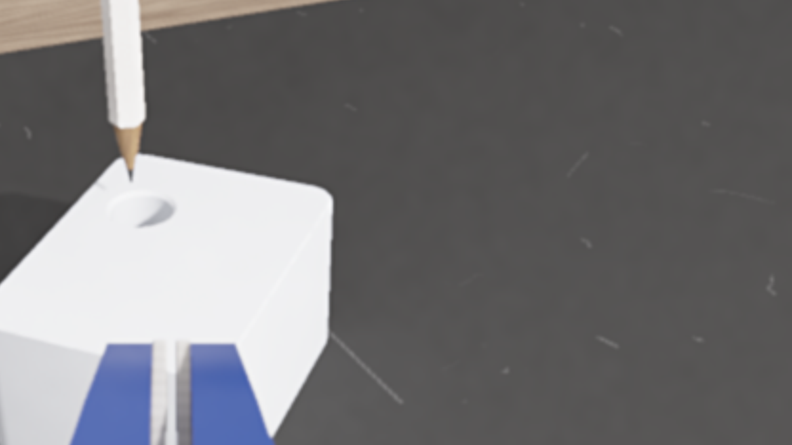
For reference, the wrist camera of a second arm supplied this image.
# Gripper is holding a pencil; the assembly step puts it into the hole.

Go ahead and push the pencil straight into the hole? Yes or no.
Yes. It's lined up and straight, so push it straight in.
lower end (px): (131, 182)
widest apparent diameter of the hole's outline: 63 px
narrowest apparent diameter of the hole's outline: 33 px
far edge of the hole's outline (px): (140, 192)
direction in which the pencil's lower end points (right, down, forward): [0.04, 0.80, 0.60]
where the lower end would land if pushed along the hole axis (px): (132, 206)
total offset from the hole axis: 2 mm
